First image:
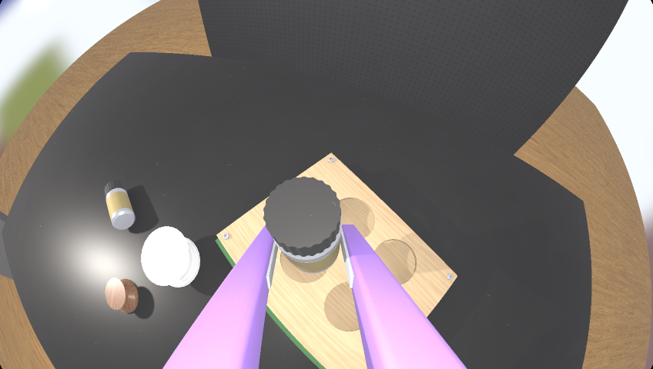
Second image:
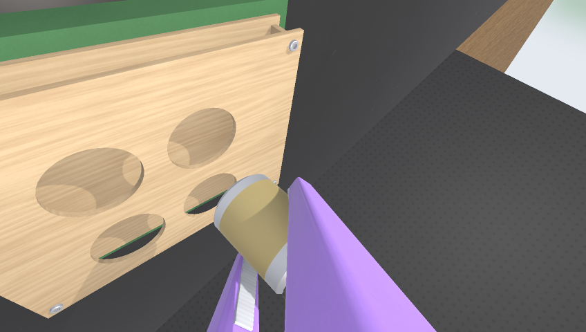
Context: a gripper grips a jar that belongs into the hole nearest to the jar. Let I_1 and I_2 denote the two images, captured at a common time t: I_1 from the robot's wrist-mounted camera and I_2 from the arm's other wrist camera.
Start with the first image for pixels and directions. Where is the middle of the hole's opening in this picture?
(305, 258)

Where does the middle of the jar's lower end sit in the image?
(312, 248)

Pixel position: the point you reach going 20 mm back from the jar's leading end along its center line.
(309, 236)

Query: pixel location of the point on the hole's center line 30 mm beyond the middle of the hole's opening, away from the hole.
(304, 248)

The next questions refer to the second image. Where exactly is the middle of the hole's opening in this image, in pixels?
(204, 140)

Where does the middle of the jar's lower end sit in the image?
(240, 199)

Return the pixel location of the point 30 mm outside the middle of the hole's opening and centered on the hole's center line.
(242, 183)

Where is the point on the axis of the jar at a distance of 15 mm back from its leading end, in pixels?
(265, 223)

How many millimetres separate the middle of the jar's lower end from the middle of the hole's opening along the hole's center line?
34.1 mm

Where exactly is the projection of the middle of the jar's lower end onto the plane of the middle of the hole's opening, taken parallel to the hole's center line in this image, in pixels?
(197, 147)

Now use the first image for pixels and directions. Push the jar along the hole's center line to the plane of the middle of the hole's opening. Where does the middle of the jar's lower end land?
(312, 259)

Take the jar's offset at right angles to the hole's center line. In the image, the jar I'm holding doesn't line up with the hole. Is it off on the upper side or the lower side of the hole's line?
lower

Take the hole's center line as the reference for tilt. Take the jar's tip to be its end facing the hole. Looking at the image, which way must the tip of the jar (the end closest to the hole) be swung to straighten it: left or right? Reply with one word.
left

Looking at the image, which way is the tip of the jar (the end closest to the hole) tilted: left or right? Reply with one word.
right

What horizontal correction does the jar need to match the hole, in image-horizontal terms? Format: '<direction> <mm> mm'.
left 4.7 mm

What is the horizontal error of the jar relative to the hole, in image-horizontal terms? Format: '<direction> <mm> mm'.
right 4.7 mm
